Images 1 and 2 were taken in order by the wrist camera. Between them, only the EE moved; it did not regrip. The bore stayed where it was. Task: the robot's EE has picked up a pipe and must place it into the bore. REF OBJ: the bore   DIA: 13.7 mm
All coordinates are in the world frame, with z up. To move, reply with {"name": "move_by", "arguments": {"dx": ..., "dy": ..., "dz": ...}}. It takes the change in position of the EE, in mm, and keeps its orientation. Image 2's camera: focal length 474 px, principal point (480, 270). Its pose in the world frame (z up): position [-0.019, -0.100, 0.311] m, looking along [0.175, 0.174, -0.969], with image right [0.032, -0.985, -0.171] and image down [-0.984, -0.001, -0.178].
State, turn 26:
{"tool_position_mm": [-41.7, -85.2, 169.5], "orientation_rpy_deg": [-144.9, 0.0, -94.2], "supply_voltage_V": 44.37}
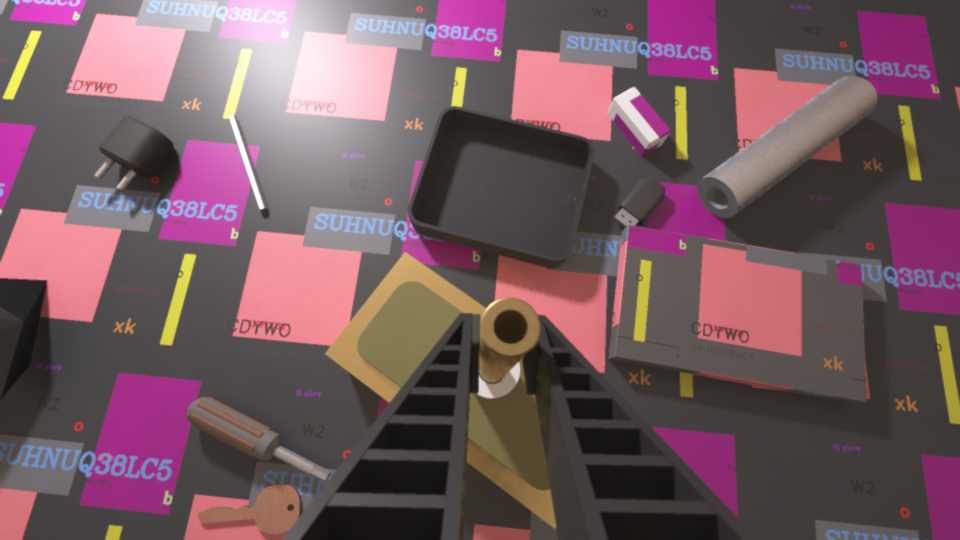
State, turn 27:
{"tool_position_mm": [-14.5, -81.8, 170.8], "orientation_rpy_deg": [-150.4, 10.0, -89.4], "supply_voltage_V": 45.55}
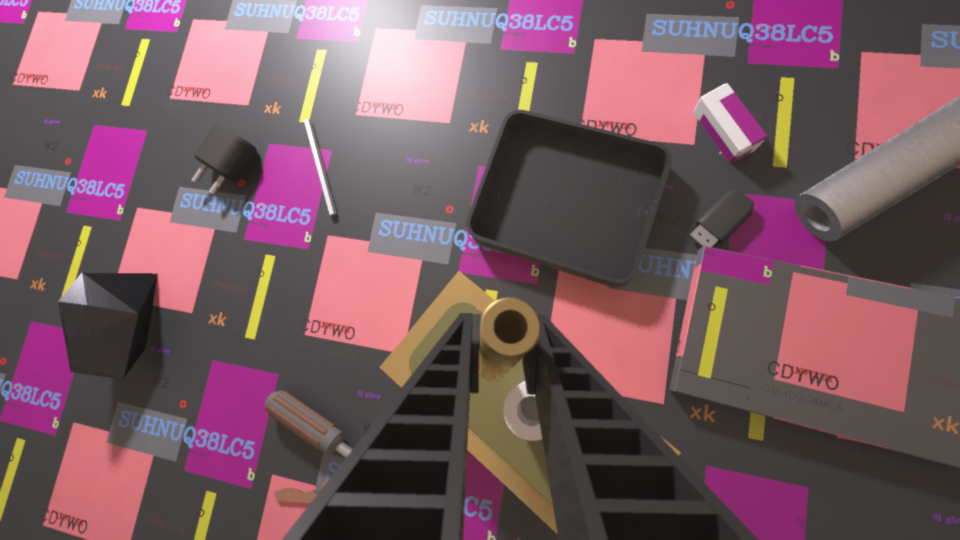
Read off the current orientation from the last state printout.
[-150.4, 10.0, -89.4]

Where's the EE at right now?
[-14.5, -81.8, 170.8]
